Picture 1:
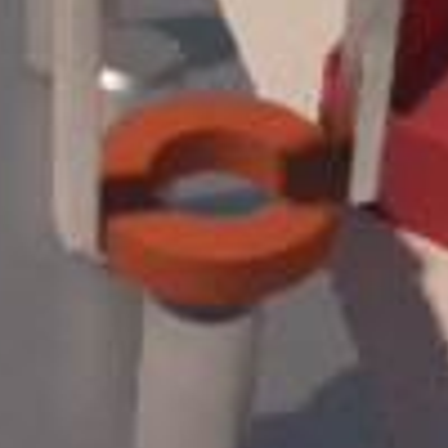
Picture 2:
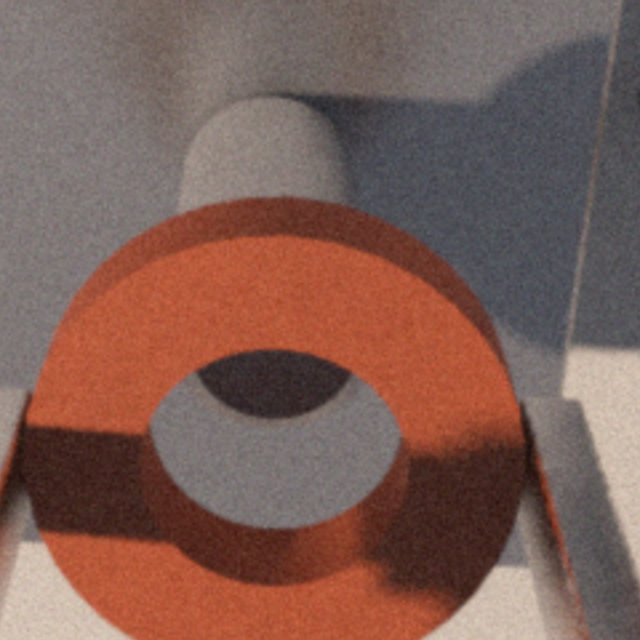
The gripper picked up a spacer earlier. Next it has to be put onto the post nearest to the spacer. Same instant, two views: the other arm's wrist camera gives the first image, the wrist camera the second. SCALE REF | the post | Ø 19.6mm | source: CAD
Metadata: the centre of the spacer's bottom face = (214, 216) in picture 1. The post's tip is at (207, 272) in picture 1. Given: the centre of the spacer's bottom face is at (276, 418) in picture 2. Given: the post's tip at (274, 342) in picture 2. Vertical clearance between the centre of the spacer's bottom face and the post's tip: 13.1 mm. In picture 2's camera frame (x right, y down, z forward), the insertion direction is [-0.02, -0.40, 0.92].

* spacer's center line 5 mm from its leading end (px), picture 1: (215, 192)
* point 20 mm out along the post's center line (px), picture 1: (216, 178)
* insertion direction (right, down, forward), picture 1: [0.00, 0.83, 0.55]
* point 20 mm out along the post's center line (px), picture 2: (278, 445)
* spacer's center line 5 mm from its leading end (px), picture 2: (274, 446)
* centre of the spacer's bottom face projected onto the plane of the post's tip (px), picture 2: (274, 353)
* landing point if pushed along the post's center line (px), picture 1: (208, 277)

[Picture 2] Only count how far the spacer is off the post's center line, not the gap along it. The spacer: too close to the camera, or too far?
Too far

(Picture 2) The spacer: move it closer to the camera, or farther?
Closer
